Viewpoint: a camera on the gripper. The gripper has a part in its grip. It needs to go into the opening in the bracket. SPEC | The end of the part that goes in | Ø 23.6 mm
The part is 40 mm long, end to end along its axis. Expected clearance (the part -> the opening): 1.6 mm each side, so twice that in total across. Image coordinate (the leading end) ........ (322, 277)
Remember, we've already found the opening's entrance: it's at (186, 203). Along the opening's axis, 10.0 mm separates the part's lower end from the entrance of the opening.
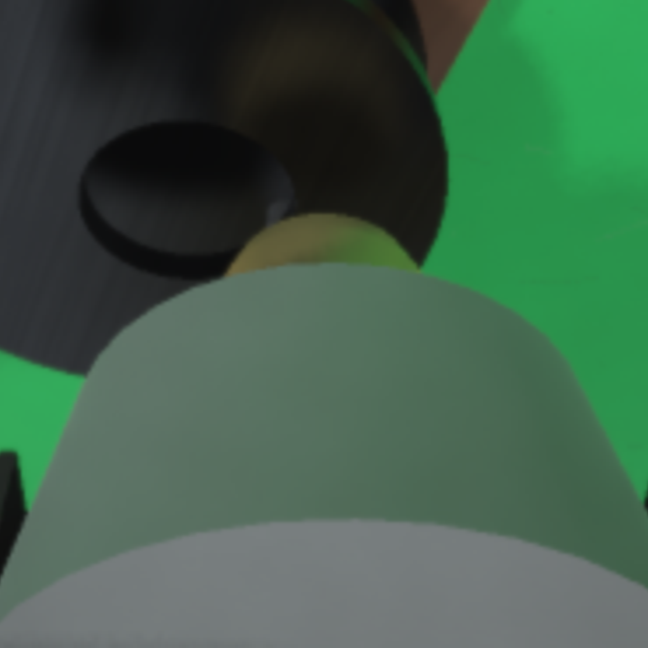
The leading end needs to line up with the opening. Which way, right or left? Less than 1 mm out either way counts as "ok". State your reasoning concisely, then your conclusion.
Leading end at (322, 277), opening at (186, 203)
Gap along the axis ≈ 10.0 mm
Pushed straight in, it lands at (319, 205)
Its miss has a component of 132.7 px right
Scale that way ≈ 8.12 px/mm
Offset = 132.7 / 8.12 = 16.3 mm
=> left
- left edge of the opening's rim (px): (78, 199)
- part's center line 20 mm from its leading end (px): (330, 465)
